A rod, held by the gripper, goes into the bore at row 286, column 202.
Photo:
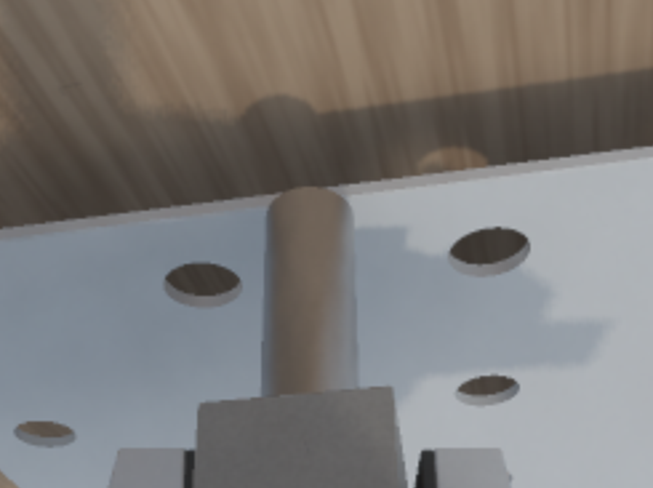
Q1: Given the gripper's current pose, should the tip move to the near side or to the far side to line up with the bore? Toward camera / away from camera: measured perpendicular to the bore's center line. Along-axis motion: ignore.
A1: Far side
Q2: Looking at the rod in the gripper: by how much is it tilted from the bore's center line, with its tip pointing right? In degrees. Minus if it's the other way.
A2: 2
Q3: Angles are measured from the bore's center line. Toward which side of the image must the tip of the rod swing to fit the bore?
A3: Left
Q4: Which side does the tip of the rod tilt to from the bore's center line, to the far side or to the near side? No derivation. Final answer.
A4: Far side
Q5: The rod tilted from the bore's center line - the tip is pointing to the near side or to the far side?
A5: Far side
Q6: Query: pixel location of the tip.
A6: (309, 219)
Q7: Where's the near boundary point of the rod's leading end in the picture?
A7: (312, 186)
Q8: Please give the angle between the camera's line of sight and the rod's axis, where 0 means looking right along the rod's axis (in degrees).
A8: 46 degrees
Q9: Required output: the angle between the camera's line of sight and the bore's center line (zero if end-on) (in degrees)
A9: 56 degrees
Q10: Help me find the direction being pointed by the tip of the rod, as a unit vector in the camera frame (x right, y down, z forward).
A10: [0.00, -0.87, 0.49]
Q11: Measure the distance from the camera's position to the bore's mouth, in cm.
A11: 16.2 cm
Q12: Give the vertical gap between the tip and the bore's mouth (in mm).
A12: 4 mm
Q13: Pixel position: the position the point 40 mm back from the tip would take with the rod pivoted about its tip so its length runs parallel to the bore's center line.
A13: (319, 484)
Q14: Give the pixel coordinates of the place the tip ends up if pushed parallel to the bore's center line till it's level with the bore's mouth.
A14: (309, 199)
